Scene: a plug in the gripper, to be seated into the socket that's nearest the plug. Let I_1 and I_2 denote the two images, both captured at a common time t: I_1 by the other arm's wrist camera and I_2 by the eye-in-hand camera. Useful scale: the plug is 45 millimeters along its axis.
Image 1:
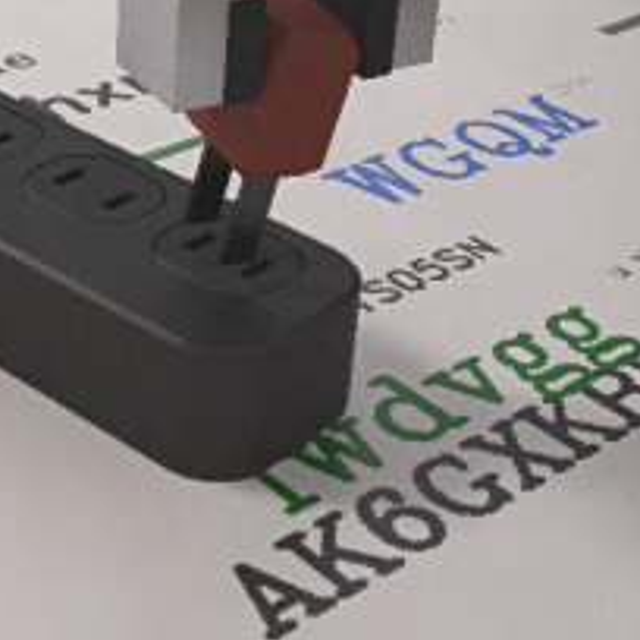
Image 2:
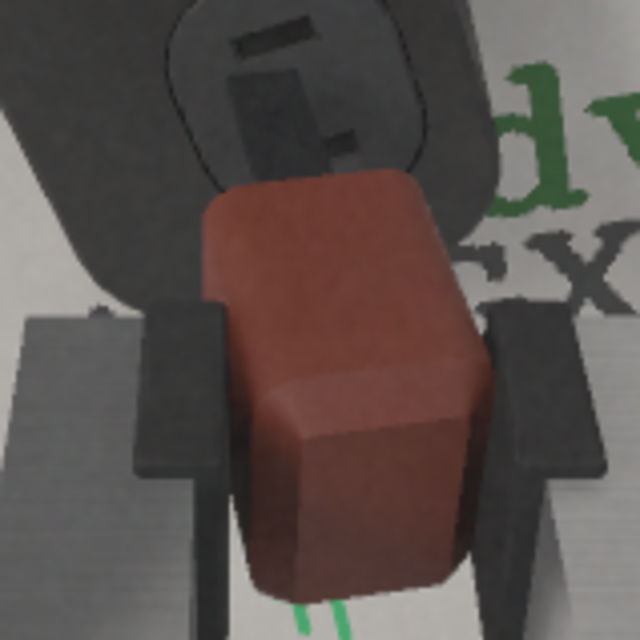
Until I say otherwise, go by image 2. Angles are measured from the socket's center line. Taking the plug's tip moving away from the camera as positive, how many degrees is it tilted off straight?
-5.9°
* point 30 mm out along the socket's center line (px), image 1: [239, 97]
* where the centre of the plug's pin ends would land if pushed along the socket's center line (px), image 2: [259, 111]
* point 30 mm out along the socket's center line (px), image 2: [306, 300]
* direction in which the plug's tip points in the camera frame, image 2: [-0.18, -0.67, 0.72]

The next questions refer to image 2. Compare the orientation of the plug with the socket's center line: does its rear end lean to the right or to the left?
right

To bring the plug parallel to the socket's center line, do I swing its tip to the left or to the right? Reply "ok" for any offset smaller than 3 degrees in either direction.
right

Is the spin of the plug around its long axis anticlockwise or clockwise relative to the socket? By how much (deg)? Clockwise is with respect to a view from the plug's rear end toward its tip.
clockwise, 19.5 degrees

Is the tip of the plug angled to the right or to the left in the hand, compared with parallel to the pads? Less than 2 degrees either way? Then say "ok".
left
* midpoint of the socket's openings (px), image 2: [297, 98]
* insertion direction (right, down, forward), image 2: [0.00, -0.61, 0.80]
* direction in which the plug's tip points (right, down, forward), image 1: [-0.25, 0.85, 0.46]
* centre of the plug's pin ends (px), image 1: [216, 242]
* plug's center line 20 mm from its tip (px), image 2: [306, 282]
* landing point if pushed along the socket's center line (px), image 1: [215, 262]

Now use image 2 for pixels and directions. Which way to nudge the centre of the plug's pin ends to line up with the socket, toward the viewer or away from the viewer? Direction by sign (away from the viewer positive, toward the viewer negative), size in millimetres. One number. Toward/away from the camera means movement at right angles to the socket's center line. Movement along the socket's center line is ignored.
-1

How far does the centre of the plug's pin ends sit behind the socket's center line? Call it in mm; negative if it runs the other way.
1
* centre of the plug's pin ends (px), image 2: [259, 134]
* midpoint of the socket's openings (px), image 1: [229, 254]

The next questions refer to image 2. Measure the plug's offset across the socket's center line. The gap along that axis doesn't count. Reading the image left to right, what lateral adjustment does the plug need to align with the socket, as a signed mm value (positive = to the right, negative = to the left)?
+4 mm

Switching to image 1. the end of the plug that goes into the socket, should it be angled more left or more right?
right

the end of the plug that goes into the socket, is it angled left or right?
left
